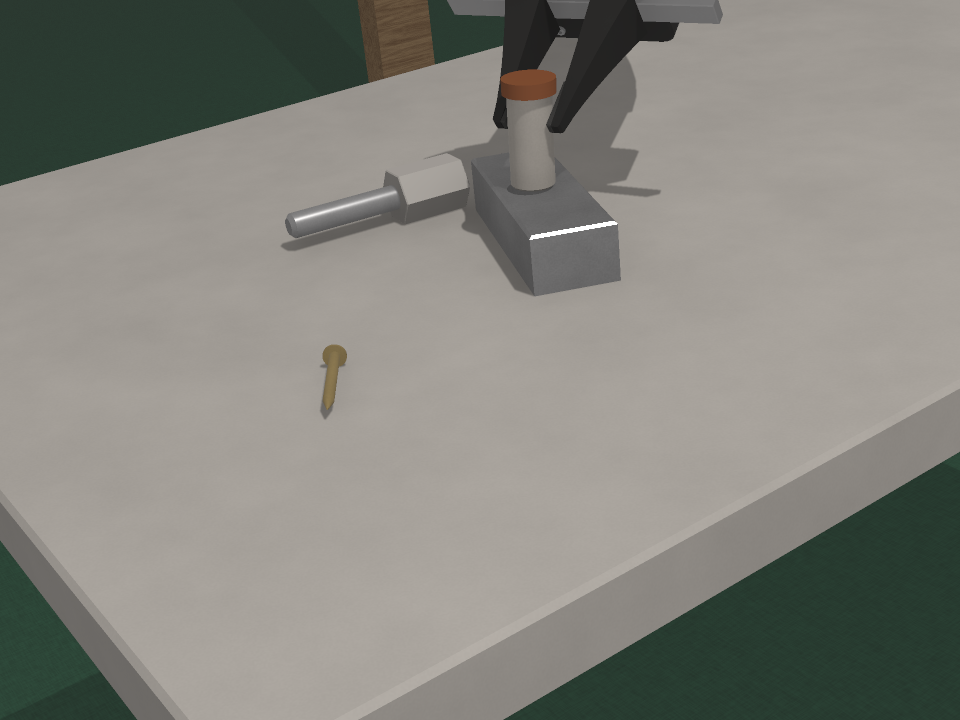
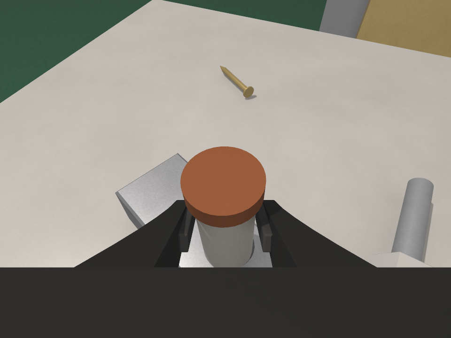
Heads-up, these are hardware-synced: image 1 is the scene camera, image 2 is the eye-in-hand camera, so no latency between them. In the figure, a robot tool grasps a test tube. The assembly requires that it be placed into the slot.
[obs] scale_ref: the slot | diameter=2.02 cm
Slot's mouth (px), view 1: (530, 187)
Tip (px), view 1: (533, 184)
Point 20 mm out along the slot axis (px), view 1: (526, 143)
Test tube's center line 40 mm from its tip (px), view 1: (529, 95)
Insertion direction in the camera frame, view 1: [0.10, 0.89, 0.45]
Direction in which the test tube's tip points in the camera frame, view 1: [0.06, 0.88, 0.47]
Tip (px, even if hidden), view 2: (227, 247)
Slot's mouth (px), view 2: (230, 244)
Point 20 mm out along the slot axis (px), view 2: (230, 221)
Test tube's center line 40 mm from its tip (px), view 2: (224, 193)
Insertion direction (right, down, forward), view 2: [0.00, 0.62, 0.78]
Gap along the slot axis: 0.7 mm
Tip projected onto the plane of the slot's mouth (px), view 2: (227, 248)
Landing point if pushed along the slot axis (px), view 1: (533, 186)
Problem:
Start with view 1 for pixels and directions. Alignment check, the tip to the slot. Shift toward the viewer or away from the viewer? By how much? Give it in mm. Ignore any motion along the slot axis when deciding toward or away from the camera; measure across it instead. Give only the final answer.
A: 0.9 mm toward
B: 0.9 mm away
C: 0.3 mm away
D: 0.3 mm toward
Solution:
A
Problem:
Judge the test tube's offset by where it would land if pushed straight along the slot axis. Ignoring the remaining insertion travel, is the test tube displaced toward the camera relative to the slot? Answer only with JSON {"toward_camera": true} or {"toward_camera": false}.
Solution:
{"toward_camera": false}
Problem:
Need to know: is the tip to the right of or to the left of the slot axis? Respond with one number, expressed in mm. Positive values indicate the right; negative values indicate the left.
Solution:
1.5
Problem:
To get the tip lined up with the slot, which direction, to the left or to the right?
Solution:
Left
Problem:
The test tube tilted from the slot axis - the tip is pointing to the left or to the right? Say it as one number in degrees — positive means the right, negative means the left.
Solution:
-1.9
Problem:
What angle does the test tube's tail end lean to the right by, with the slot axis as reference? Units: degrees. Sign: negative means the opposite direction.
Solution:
1.9
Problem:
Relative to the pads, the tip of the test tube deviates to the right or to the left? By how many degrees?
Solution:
Left, 2.0°
